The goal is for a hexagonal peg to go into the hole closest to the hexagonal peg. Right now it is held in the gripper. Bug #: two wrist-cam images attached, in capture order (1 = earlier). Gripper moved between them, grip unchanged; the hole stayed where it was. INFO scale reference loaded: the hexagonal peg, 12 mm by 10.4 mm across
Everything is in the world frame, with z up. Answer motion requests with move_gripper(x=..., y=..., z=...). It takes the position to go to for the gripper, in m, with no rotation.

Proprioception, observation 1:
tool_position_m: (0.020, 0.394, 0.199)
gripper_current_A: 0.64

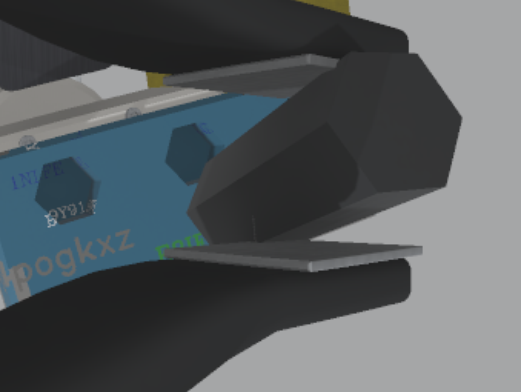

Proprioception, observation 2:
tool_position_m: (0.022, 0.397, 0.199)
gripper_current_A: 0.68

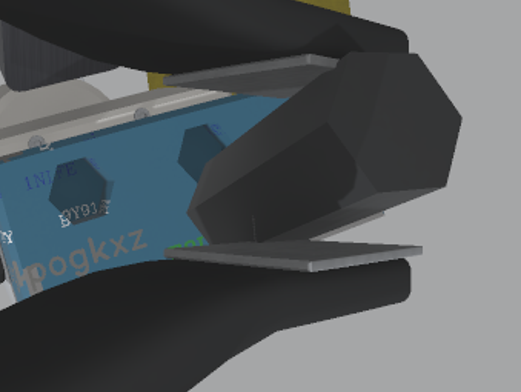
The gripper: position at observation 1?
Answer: (0.020, 0.394, 0.199)

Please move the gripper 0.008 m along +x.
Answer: move_gripper(x=0.030, y=0.397, z=0.199)
